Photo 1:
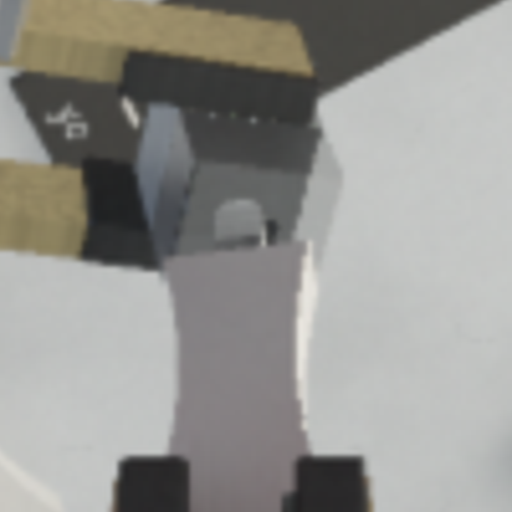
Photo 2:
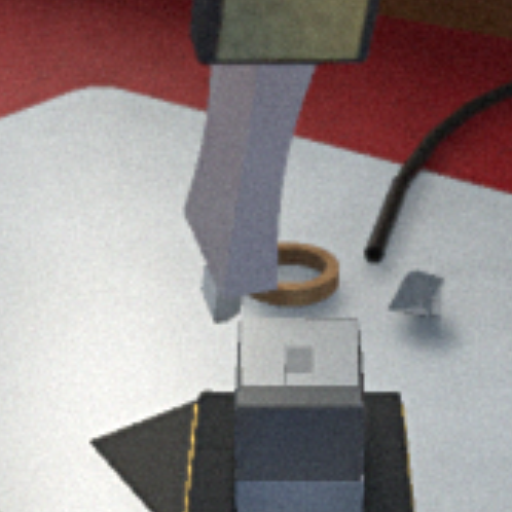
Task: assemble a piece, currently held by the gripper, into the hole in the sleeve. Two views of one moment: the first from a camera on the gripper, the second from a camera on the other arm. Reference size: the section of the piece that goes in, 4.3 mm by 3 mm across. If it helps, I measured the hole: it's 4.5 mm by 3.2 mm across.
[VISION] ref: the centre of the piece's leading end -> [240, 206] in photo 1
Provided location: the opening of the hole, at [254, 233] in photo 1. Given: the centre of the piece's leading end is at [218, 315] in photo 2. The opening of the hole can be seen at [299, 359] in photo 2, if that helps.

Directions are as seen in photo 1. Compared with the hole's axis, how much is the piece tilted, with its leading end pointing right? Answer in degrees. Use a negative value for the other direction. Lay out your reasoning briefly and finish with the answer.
Leading end at [240, 206]
30 mm back along its center line: [241, 435]
If it were straight, that would be at [301, 399]
The difference has a component of 68.7 px left
At about 12.37 px/mm, that's 68.7 / 12.37 = 5.6 mm
Its rear end leans asin(5.6 / 30) = 11° that way, so its leading end points right
Final answer: 11
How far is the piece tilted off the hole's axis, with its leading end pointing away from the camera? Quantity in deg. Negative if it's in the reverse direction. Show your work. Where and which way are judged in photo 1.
If it were straight, the piece would be seen about 33° from end-on
It's seen about 38° from end-on
Its rear end leans 38 - 33 = 5° away from the camera, so its leading end points toward the camera
Final answer: -5
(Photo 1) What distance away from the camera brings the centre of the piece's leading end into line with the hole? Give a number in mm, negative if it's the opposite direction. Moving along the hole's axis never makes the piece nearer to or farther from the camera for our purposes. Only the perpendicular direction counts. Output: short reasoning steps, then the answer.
Photo 1: leading end at [240, 206], hole at [254, 233]
Photo 2: leading end at [218, 315], hole at [299, 359]
Let g be the gap along the axis, d the offset away from photo 1's camera, and s the offset to the right in photo 1
s ≈ -0.5 mm
In photo 1 it looks -2.8 mm out along the axis: 0.55 g + 0.83 d = -2.8
In photo 2 it looks -8.8 mm across the axis (right is positive): 0.88 d - 0.48 s = -8.8
Solving: g = 10.4 mm, d = -10.3 mm
Final answer: 10.3
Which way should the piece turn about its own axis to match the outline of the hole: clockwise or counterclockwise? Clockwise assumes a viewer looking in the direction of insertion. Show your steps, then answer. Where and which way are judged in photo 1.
Across its leading end, its midline runs from [229, 207] to [251, 205]
Matched to the hole, that would run from [229, 204] to [251, 208]
So it's rolled about 23° counterclockwise
Final answer: Clockwise
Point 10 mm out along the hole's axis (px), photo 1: [271, 288]
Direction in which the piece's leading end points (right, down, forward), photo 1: [-0.01, -0.49, 0.87]
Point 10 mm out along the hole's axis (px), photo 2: [299, 289]
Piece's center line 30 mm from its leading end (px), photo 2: [252, 93]
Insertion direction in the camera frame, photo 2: [0.01, 0.90, 0.44]
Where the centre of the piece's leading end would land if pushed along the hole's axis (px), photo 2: [220, 391]
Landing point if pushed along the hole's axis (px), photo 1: [222, 151]
